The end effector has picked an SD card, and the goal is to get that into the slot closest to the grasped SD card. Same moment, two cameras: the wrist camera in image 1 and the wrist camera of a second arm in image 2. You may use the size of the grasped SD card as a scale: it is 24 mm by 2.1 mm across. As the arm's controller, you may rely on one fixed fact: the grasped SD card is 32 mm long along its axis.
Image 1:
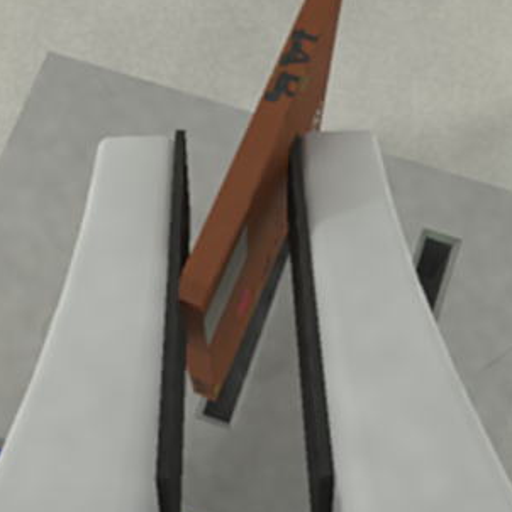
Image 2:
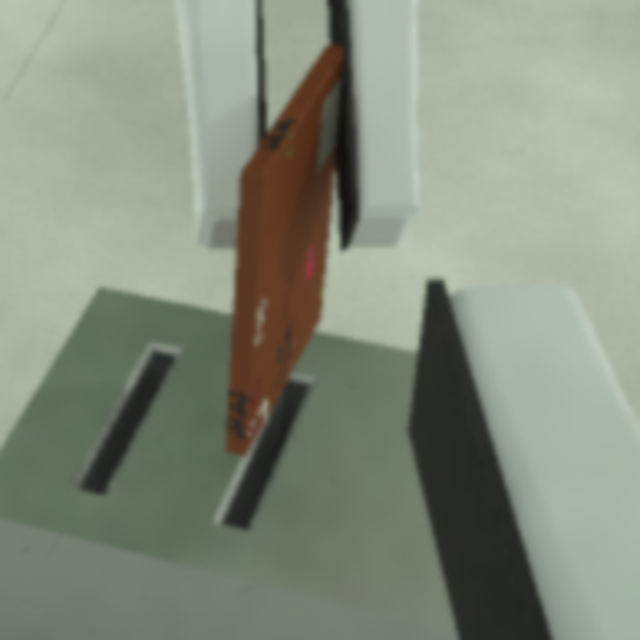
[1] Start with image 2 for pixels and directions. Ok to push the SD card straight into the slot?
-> Not yet. Twist the SD card 3° counterclockwise, as seen from its rear end. Then guide it straight in.

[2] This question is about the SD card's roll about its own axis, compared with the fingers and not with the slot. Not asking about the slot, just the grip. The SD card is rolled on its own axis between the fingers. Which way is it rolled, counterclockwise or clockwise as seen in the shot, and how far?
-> Clockwise, 24°
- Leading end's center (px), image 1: (255, 278)
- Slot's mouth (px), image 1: (256, 302)
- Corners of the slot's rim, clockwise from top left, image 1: (282, 189), (308, 197), (229, 423), (201, 413)
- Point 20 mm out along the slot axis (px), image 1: (258, 237)
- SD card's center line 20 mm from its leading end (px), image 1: (258, 202)
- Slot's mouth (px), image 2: (267, 446)
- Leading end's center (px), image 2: (275, 383)
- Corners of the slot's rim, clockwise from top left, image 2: (285, 374), (311, 379), (248, 526), (220, 519)
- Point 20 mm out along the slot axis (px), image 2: (280, 292)
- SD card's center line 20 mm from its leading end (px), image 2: (287, 218)
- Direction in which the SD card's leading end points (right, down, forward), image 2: [0.03, 0.74, 0.68]
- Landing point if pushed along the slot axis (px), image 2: (269, 446)
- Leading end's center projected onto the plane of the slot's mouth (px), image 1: (254, 302)
